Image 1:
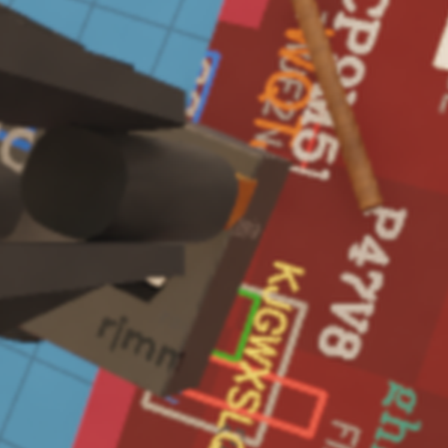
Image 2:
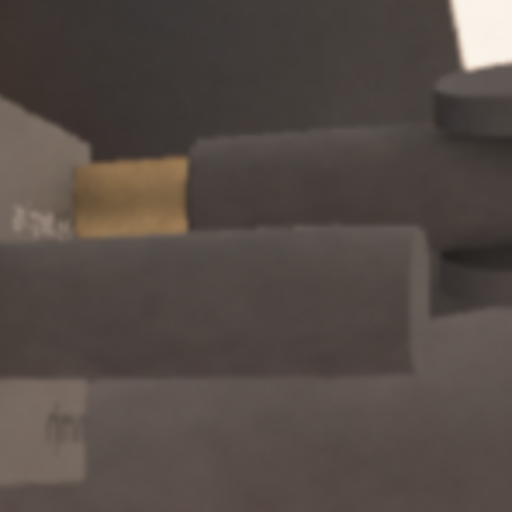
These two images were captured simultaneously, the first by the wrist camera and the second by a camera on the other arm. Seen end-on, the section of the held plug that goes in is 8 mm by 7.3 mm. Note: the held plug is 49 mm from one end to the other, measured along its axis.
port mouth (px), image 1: (140, 269)
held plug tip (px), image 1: (220, 196)
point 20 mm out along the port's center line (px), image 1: (83, 272)
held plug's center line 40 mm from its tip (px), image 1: (106, 185)
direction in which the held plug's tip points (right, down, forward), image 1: [0.45, -0.06, 0.89]
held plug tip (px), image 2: (84, 206)
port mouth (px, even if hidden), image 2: (57, 331)
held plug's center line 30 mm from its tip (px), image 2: (390, 189)
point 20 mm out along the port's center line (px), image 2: (259, 328)
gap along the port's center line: 0.4 mm
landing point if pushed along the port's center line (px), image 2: (80, 207)
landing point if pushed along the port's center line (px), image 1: (221, 196)

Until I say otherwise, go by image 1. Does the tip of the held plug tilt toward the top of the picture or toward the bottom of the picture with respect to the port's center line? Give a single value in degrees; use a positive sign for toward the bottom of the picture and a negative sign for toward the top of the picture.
0.0

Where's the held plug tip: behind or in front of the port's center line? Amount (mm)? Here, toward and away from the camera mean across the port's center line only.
in front, 11.3 mm
